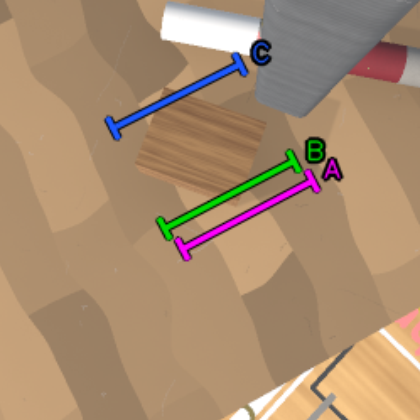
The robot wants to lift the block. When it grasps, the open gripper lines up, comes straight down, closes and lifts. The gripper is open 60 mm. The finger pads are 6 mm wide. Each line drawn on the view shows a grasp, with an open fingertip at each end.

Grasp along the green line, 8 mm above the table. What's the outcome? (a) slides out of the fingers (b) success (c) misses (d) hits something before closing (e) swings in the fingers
a
